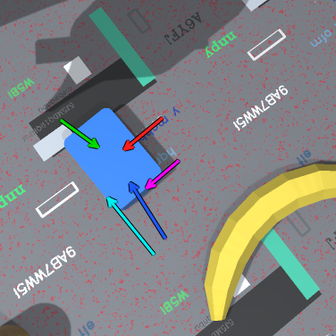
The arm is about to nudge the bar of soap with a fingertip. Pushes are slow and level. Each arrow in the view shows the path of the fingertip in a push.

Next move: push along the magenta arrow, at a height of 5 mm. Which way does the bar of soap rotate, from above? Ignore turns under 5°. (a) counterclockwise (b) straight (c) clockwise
c
